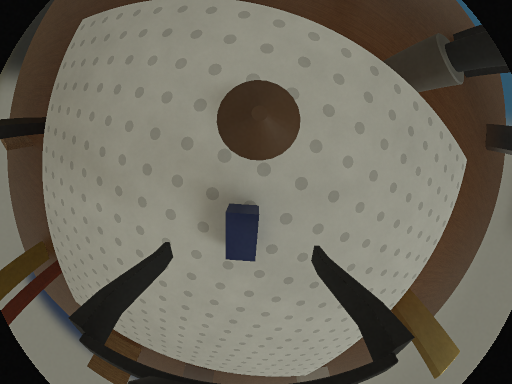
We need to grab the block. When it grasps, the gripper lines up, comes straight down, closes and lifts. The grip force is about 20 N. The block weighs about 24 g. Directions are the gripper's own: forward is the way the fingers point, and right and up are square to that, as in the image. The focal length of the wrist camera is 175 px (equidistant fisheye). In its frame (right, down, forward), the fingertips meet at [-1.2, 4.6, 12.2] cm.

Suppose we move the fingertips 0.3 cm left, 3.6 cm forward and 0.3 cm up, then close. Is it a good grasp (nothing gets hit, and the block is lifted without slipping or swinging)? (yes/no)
yes
